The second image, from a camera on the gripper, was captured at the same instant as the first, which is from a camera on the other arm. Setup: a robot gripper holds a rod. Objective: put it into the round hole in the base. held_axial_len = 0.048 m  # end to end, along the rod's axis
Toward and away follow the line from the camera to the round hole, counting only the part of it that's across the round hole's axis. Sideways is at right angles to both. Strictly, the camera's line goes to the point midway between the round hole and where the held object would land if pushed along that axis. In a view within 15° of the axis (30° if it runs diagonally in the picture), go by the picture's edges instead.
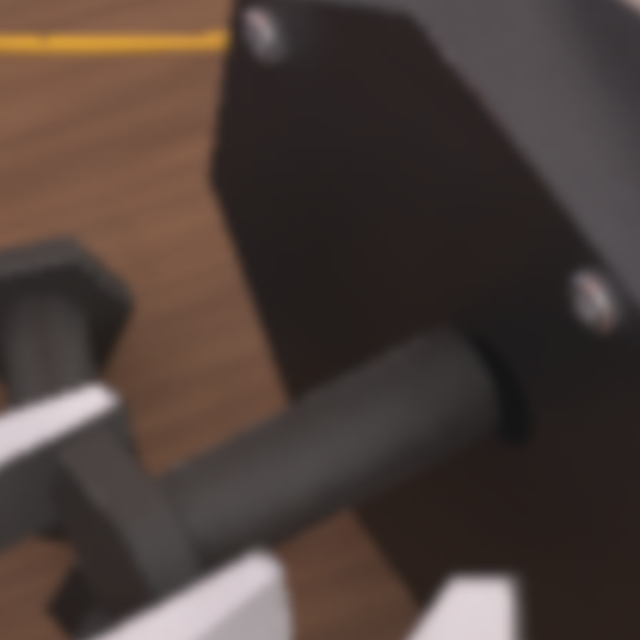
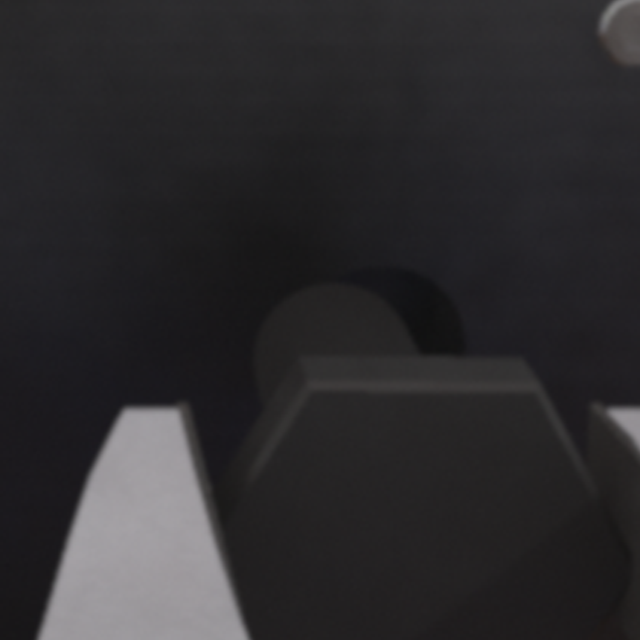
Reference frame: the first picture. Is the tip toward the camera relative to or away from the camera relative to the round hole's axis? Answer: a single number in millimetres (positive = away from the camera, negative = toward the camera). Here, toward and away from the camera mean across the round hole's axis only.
3

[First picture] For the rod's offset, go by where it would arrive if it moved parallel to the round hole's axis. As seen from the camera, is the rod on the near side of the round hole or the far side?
far

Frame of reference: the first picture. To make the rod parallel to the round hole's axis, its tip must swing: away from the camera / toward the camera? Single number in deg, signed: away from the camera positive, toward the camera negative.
1

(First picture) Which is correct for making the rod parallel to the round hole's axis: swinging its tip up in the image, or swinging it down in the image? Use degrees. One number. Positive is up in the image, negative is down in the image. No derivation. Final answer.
0
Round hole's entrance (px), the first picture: [493, 391]
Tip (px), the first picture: [464, 379]
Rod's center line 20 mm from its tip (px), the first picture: [322, 455]
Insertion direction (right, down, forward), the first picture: [0.80, -0.45, 0.40]
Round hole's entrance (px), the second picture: [381, 347]
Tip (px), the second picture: [332, 359]
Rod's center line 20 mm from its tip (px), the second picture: [361, 433]
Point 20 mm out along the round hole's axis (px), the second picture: [420, 418]
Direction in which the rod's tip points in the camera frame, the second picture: [0.03, -0.23, 0.97]
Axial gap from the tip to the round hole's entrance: 1 mm
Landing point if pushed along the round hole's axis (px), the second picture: [330, 355]
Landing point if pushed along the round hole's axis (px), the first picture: [471, 375]
